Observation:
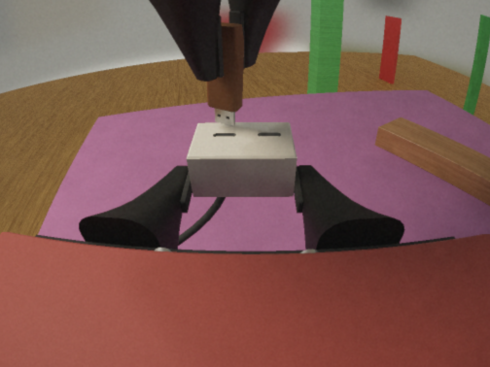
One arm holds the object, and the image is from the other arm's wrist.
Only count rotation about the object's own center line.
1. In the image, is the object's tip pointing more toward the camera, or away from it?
Away
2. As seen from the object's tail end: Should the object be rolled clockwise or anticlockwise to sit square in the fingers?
Clockwise
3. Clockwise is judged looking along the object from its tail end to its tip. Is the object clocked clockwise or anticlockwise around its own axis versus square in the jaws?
Anticlockwise
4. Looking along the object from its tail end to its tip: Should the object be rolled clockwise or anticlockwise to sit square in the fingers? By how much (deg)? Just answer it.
18° clockwise
